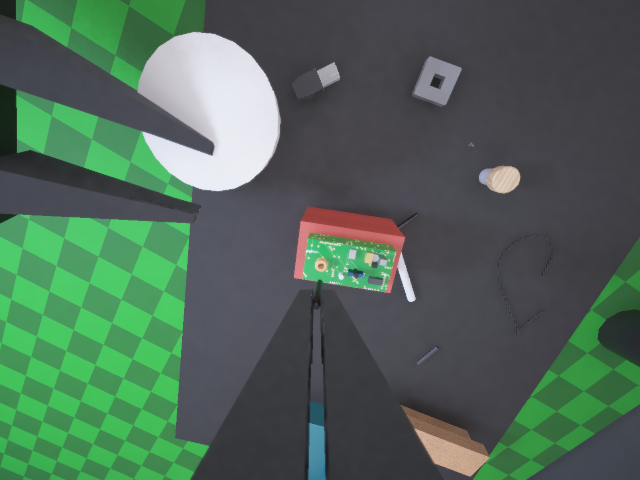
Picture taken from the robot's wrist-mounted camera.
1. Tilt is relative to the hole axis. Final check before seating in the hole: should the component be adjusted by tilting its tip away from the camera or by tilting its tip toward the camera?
It should be adjusted by tilting its tip 3° toward the camera.

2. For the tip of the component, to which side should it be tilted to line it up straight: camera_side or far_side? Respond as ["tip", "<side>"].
["tip", "camera_side"]

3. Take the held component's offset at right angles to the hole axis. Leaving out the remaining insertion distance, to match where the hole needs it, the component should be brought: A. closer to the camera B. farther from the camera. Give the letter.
A
